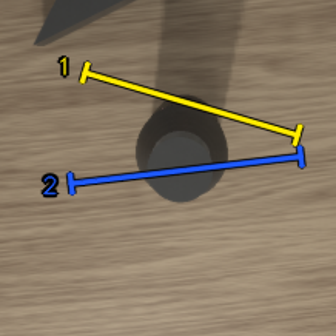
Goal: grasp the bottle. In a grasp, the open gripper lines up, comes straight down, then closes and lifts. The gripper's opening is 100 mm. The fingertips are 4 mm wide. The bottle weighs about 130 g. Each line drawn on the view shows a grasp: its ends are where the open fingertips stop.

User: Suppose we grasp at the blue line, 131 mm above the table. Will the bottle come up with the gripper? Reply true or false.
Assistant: true
